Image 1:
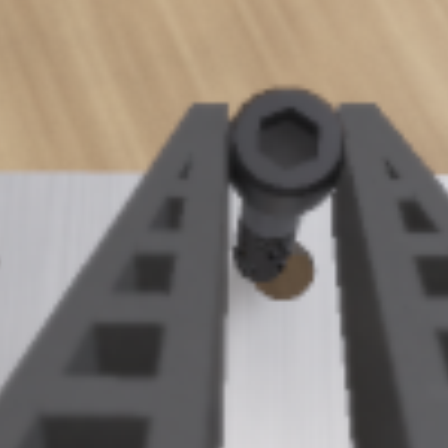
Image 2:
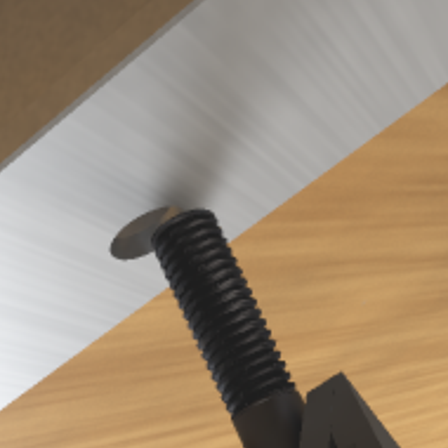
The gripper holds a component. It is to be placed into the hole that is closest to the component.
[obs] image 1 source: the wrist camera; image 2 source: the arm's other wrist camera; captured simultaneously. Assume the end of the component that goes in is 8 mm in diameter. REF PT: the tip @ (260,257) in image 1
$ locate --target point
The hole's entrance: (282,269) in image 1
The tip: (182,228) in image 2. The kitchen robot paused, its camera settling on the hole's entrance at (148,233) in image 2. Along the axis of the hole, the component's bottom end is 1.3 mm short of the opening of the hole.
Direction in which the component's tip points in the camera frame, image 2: [-0.40, -0.89, 0.21]
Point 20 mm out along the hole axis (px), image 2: (232,387)
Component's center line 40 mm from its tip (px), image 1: (284,155)
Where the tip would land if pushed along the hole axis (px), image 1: (260,260)
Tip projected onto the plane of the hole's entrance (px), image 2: (176,219)
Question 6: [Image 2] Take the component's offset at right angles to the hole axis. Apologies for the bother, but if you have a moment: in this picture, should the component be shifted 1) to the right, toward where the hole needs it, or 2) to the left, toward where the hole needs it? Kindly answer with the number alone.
2
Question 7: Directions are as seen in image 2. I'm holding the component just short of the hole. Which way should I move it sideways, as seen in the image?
Left.
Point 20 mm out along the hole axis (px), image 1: (286,226)
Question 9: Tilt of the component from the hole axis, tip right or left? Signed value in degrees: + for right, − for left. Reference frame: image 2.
4
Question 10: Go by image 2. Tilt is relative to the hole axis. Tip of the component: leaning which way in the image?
Right
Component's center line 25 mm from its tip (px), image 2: (276,430)
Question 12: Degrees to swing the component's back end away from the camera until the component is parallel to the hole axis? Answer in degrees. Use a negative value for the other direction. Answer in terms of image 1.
0
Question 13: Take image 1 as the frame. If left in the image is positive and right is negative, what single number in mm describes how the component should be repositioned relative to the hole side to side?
-3 mm
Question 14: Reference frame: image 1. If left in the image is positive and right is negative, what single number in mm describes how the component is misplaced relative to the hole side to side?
+3 mm
